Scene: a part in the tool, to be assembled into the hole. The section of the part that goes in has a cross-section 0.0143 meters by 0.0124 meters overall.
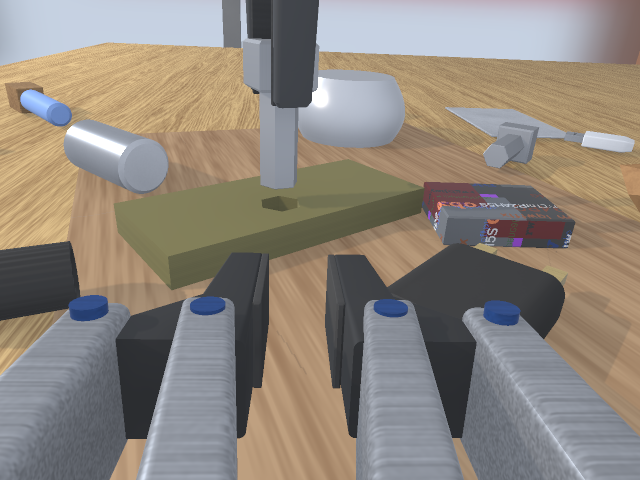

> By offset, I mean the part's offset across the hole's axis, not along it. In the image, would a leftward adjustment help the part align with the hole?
No
